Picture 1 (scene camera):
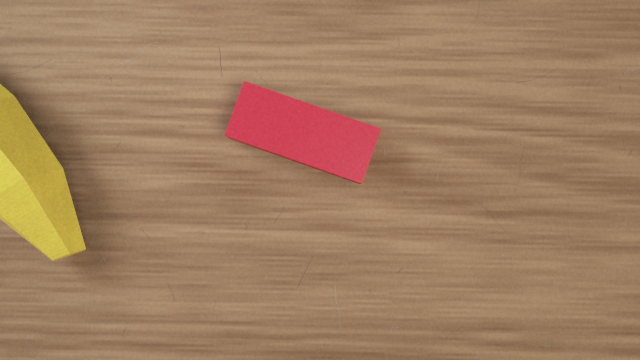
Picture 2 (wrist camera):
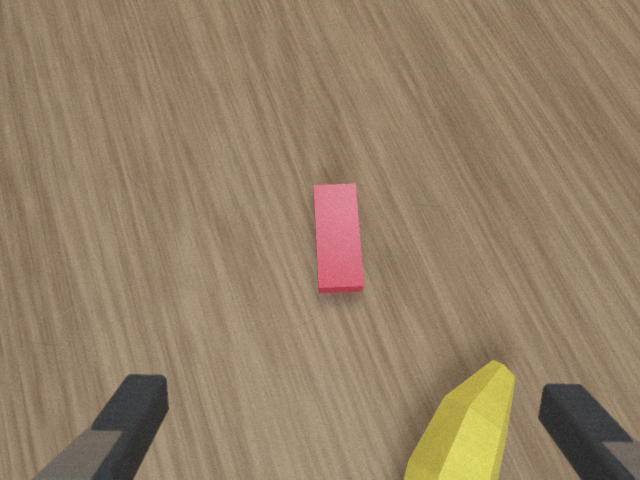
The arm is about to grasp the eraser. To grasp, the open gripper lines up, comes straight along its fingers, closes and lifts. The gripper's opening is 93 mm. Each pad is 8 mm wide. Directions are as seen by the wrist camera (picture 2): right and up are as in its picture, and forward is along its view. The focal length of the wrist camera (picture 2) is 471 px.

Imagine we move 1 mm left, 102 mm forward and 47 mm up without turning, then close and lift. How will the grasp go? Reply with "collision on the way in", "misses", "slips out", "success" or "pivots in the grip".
success
